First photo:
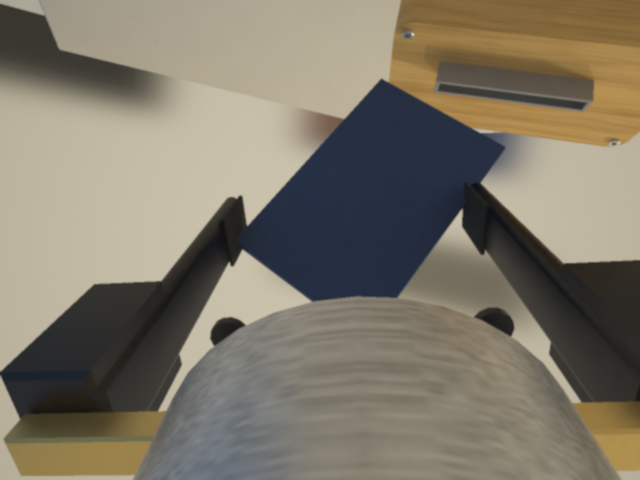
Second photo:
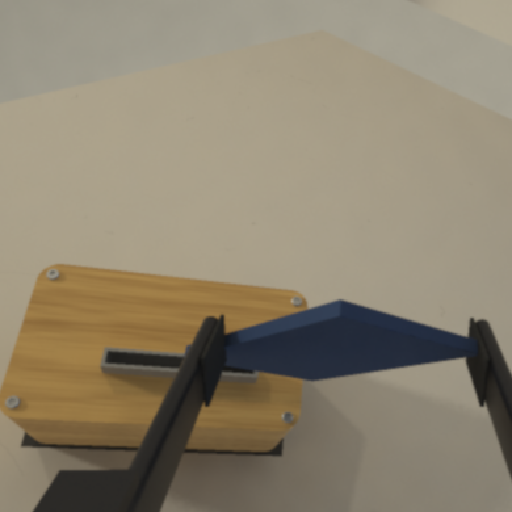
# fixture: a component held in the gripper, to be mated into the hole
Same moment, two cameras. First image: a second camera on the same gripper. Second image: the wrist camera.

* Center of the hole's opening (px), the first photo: [510, 96]
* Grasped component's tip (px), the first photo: [439, 114]
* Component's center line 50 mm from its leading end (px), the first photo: [367, 203]
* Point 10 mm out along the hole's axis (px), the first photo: [507, 117]
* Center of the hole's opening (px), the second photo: [183, 362]
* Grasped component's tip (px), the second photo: [253, 364]
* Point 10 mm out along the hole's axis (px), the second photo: [183, 355]
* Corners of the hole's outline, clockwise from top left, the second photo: [107, 350], [256, 362], [255, 374], [104, 363]
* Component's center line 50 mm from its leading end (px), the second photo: [331, 348]
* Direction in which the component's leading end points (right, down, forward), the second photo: [-0.68, 0.28, 0.68]
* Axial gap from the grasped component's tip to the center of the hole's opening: 14.9 mm
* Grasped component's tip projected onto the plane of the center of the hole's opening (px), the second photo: [249, 374]
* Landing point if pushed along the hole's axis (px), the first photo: [444, 83]

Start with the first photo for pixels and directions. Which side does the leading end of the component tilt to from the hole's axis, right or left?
Right

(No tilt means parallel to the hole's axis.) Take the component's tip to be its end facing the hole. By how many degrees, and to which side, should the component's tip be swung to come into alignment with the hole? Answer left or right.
24 degrees, left

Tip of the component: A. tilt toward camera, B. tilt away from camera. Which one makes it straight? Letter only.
A

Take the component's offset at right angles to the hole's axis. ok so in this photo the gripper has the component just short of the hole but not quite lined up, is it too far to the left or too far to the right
too far to the left

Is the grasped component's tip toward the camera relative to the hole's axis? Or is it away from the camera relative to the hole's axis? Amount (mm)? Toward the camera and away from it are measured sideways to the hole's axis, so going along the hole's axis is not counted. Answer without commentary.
Toward, 7.3 mm

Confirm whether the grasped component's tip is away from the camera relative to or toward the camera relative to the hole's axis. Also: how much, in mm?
Toward, 7.3 mm

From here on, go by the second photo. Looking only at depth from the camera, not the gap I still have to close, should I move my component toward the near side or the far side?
Toward the far side.

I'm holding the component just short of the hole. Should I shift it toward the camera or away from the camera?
I should shift it away from the camera.
